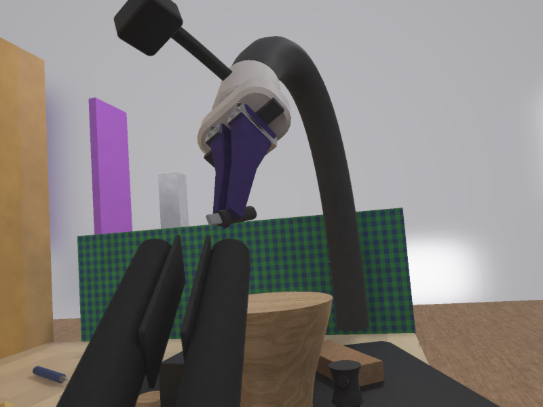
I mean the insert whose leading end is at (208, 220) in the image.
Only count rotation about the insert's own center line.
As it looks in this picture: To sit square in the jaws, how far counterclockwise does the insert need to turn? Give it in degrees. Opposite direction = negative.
6.1
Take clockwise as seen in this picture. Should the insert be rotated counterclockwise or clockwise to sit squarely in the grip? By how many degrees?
counterclockwise, 6.1°
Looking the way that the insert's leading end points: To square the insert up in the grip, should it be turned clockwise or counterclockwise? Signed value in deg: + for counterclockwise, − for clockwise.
-6.1
